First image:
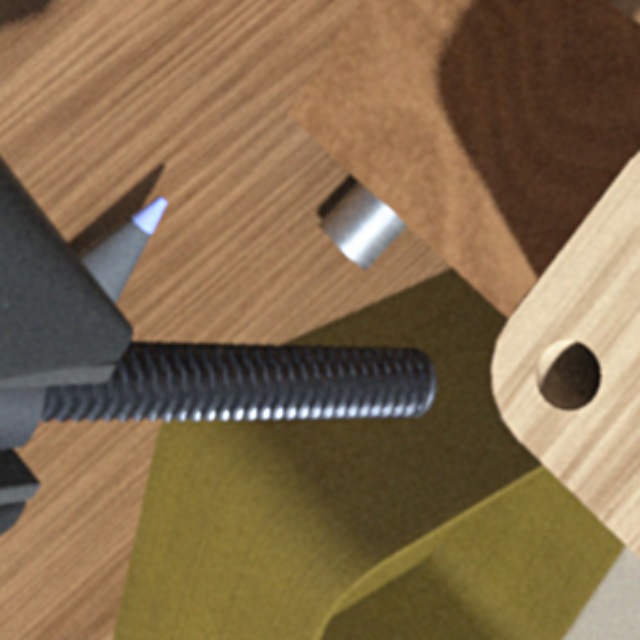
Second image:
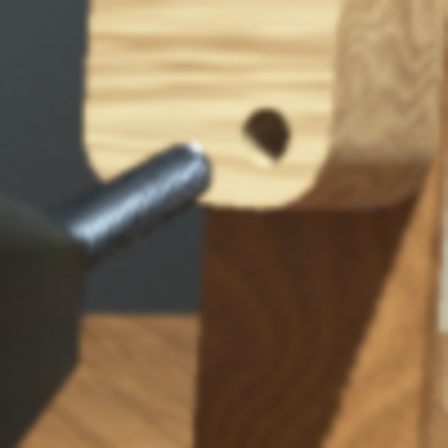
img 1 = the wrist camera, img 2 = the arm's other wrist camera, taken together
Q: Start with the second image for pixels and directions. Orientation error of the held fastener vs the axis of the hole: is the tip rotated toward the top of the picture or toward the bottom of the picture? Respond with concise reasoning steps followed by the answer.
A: Tip at (187, 170)
20 mm back along its center line: (112, 215)
If it were straight, that would be at (84, 168)
The difference has a component of 44.9 px toward the bottom of the picture
At about 8.6 px/mm, that's 44.9 / 8.6 = 5.2 mm
Its back end leans asin(5.2 / 20) = 15° that way, so its tip points toward the top of the picture
Final answer: up
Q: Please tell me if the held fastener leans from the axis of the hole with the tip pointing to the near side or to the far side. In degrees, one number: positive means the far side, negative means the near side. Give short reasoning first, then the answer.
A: Tip at (187, 170)
20 mm back along its center line: (112, 215)
If it were straight, that would be at (84, 168)
The difference has a component of 24.0 px to the near side
At about 6.52 px/mm, that's 24.0 / 6.52 = 3.7 mm
Its back end leans asin(3.7 / 20) = 11° that way, so its tip points to the far side
Final answer: 11
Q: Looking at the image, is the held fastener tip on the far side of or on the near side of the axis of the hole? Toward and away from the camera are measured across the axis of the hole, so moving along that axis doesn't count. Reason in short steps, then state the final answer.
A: The second image: tip at (187, 170), hole at (265, 136)
The first image: tip at (415, 382), hole at (567, 375)
Let g be the gap along the axis, d the offset away from the second image's camera, and s the offset downward in the second image
s ≈ 5.2 mm
In the second image it looks 9.8 mm out along the axis: 0.55 g + 0.83 d - 0.02 s = 9.8
In the first image it looks 16.7 mm out along the axis: 0.41 g - 0.62 d + 0.67 s = 16.7
Solving: g = 25.1 mm, d = -4.7 mm
Final answer: near side
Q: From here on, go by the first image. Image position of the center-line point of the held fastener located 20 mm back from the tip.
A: (267, 381)
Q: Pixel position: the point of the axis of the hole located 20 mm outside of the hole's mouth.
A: (493, 378)
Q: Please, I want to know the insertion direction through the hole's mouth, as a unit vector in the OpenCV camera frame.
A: [0.59, 0.01, 0.81]
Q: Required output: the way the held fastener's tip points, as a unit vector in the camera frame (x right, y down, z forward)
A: [0.82, 0.03, 0.58]
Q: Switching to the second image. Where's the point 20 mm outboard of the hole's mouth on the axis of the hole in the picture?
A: (183, 130)
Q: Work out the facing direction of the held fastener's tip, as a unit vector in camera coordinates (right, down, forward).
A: [0.41, -0.29, 0.86]
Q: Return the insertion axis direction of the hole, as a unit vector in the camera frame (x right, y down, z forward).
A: [0.58, -0.02, 0.82]
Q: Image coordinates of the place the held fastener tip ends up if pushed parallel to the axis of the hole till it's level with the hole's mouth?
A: (291, 173)
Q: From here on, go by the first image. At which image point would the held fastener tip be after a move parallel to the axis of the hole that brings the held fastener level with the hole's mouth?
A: (515, 377)
